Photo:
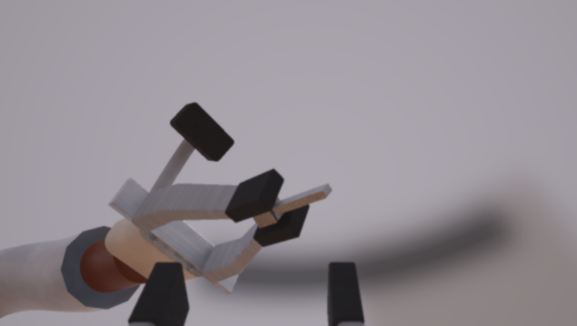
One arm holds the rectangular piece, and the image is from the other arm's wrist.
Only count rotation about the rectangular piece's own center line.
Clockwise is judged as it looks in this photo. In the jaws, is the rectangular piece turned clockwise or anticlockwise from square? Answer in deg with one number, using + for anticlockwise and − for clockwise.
-18
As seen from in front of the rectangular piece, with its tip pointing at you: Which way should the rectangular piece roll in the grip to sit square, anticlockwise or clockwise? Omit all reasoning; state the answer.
anticlockwise
